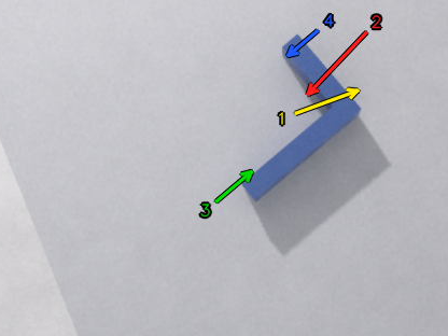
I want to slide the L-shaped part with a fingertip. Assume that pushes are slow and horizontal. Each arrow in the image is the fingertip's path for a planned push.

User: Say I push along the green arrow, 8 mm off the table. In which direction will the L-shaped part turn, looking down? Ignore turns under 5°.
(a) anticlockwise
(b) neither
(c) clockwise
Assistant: b
